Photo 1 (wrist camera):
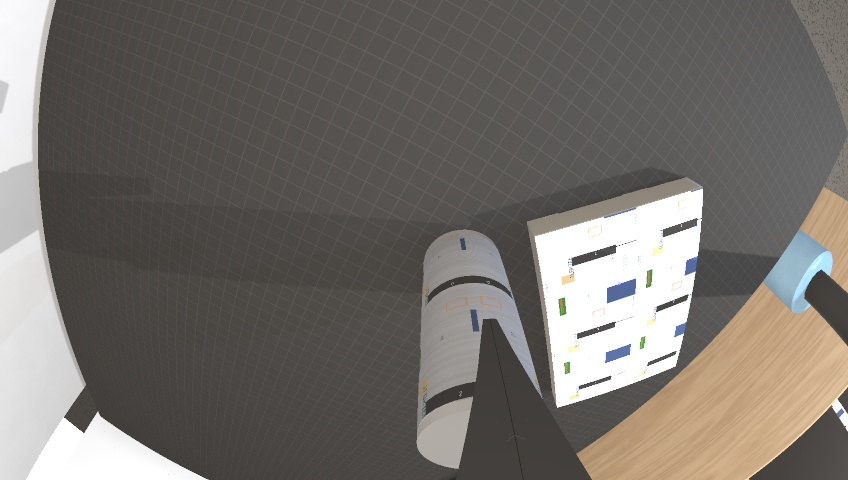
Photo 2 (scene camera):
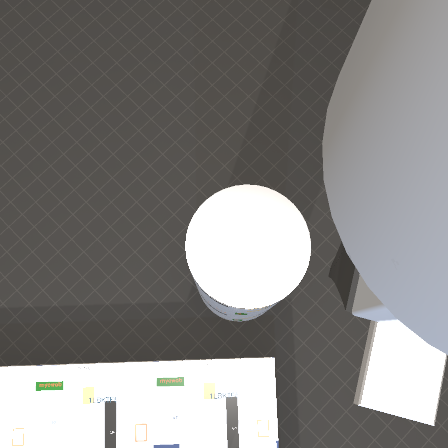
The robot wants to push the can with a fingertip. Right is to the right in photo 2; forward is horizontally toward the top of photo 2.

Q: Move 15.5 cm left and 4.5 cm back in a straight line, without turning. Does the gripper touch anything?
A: Yes.
